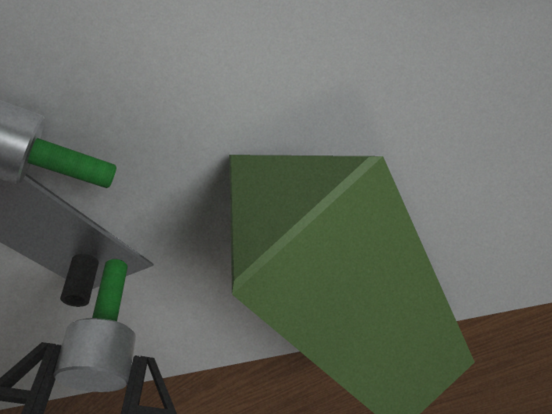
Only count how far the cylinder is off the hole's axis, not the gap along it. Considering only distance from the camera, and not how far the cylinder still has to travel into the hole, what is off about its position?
It is too close to the camera
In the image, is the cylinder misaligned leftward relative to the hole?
No
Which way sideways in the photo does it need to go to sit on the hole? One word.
left
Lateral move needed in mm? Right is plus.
-9.3 mm
